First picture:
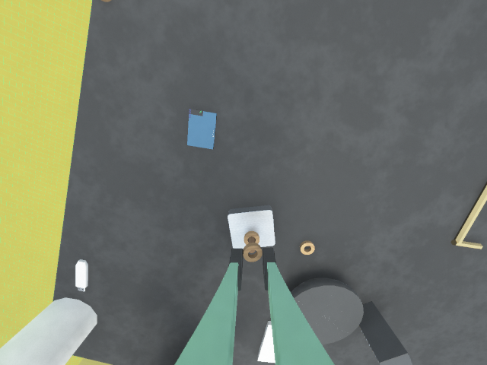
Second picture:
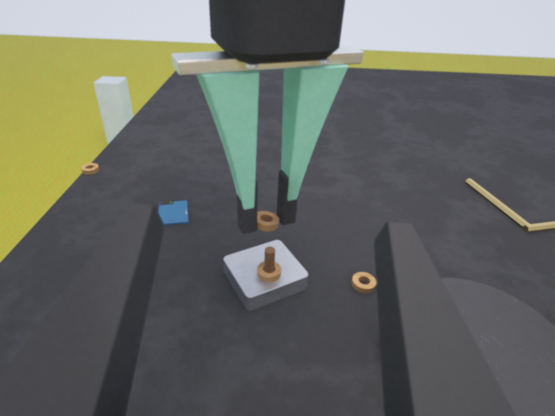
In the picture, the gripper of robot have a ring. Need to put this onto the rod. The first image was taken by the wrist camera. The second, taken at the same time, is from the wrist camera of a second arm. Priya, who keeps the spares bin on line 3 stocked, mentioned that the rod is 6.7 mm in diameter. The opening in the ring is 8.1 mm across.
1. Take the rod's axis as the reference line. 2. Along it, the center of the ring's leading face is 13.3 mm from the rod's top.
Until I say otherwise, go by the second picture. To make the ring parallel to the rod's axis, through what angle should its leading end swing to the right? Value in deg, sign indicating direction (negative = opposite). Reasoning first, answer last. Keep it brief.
Leading end at (265, 224)
10 mm back along its center line: (268, 210)
If it were straight, that would be at (265, 211)
The difference has a component of 2.0 px to the right
At about 1.65 px/mm, that's 2.0 / 1.65 = 1.2 mm
Its back end leans asin(1.2 / 10) = 7° that way, so its leading end points to the left
Final answer: 7
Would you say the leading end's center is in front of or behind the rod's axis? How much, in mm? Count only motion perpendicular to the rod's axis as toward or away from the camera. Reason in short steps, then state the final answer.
The second picture: leading end at (265, 224), rod at (270, 249)
The first picture: leading end at (252, 250), rod at (251, 250)
Let g be the gap along the axis, d the offset away from the second picture's camera, and s the offset to the right in the second picture
s ≈ -3.4 mm
In the second picture it looks 15.8 mm out along the axis: 0.76 g + 0.65 d + 0.01 s = 15.8
In the first picture it looks 0.3 mm out along the axis: 0.59 g - 0.74 d + 0.31 s = 0.3
Solving: g = 13.3 mm, d = 8.8 mm
Final answer: behind, 8.8 mm
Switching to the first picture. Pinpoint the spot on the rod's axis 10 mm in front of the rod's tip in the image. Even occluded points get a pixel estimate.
(251, 257)
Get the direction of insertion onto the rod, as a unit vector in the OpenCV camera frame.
[-0.01, -0.31, 0.95]
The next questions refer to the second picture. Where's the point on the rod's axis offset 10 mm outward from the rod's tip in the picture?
(270, 237)
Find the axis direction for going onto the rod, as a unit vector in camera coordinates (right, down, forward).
[-0.04, 0.83, 0.56]
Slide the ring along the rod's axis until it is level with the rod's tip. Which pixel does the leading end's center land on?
(265, 240)
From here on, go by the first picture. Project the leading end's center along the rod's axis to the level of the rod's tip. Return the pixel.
(252, 241)
